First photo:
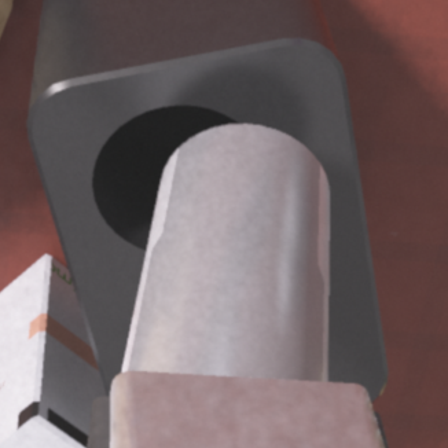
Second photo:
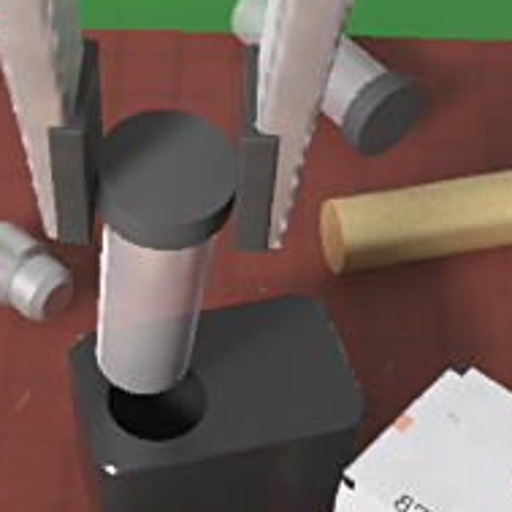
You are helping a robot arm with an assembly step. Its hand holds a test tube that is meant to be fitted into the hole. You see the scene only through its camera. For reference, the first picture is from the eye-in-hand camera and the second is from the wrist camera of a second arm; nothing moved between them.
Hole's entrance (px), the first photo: (180, 183)
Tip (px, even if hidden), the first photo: (245, 192)
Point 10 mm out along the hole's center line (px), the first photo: (183, 221)
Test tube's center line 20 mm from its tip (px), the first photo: (235, 284)
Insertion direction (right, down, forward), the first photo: [-0.11, -0.52, 0.85]
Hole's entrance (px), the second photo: (157, 399)
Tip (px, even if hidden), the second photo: (143, 354)
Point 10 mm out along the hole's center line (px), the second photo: (157, 375)
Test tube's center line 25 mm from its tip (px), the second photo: (150, 300)
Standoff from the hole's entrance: 7.7 mm
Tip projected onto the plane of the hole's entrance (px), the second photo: (143, 372)
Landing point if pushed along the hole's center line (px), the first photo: (240, 163)
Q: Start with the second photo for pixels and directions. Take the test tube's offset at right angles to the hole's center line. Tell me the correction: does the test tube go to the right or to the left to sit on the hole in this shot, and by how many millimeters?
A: To the right, 3.4 millimeters
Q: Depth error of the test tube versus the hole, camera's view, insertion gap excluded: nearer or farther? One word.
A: farther
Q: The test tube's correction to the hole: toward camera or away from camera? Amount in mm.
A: Toward camera, 8.3 mm.
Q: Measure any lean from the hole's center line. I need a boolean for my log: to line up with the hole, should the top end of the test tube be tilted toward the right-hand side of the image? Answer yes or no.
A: no
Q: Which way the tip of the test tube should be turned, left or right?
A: It should be turned to the right.
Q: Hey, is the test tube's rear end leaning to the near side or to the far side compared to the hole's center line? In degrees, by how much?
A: 8° to the near side
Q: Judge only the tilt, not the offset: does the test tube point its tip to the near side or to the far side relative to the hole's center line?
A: Far side
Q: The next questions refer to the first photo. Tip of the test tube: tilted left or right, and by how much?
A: Right by 9°
